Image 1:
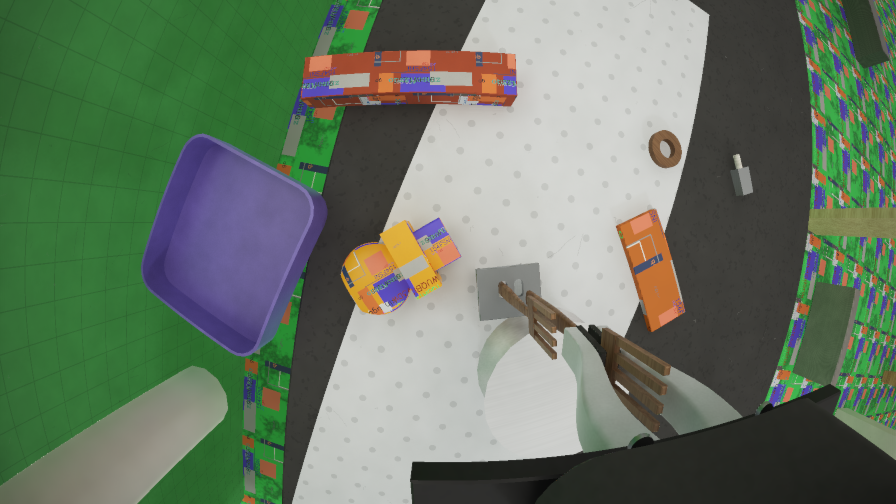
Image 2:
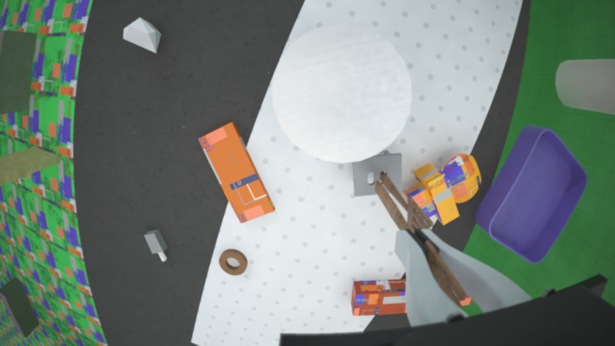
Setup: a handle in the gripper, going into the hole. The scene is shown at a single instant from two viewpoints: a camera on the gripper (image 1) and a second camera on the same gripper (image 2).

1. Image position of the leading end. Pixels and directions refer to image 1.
(527, 296)
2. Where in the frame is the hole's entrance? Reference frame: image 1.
(519, 288)
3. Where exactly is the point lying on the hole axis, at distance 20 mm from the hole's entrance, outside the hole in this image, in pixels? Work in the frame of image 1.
(526, 293)
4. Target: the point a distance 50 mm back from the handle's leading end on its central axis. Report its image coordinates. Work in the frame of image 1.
(552, 315)
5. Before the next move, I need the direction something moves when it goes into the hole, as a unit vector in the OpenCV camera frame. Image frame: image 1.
[-0.03, -0.06, 1.00]
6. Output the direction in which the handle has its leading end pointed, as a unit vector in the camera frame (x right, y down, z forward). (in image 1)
[-0.03, -0.06, 1.00]
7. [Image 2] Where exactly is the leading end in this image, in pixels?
(376, 184)
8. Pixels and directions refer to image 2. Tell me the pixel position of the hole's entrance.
(371, 178)
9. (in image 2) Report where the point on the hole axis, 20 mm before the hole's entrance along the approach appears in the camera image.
(376, 185)
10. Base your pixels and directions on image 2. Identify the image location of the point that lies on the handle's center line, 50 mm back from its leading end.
(392, 209)
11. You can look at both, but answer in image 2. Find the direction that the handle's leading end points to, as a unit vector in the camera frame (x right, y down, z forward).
[0.03, -0.27, 0.96]
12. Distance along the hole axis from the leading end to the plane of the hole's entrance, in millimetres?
Can't tell exactly at this size: about 6 to 32 mm. A closer look would settle it.
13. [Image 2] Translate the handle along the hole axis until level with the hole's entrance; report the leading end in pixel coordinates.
(371, 176)
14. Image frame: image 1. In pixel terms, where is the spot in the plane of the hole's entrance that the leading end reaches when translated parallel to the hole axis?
(519, 290)
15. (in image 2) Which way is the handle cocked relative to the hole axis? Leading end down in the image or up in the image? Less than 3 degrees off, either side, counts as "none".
none
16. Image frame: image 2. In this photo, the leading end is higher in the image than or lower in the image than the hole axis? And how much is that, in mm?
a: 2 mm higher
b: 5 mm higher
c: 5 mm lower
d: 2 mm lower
a
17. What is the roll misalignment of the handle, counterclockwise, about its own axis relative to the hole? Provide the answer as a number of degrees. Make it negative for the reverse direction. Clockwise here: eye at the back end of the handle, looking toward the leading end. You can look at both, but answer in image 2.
-5
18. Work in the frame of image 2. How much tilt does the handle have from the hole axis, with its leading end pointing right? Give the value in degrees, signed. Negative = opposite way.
0
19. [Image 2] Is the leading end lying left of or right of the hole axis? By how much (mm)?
0 mm
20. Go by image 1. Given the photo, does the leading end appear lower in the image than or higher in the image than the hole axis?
Lower
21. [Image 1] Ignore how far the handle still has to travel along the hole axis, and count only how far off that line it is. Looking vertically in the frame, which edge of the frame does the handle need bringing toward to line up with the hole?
The top edge
